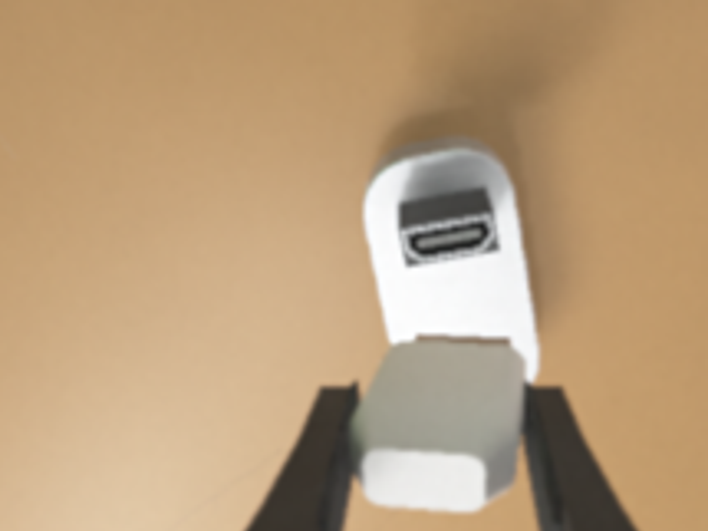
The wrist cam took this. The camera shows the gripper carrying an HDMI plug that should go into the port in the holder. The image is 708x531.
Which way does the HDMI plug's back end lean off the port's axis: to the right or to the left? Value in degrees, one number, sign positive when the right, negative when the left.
-10.2
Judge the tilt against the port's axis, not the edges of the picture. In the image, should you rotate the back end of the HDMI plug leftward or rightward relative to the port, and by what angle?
Rightward, 10.2°
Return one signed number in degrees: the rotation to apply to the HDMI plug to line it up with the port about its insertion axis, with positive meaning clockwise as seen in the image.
-9.9
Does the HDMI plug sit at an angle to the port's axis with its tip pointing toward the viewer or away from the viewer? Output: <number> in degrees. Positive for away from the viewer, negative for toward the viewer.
2.5
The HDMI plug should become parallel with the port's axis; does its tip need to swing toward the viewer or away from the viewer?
toward
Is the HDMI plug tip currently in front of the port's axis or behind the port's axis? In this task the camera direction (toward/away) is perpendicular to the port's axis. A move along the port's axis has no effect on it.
behind
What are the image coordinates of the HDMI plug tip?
[463, 348]
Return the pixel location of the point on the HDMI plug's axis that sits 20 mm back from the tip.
[444, 411]
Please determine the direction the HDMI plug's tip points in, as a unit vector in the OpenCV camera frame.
[0.14, -0.28, 0.95]
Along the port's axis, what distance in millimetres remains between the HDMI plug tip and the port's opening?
30 mm
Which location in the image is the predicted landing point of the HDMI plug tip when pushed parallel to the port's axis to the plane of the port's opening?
[453, 277]
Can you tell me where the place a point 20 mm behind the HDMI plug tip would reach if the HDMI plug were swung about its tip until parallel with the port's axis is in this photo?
[473, 414]
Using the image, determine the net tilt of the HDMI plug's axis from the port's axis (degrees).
10.5
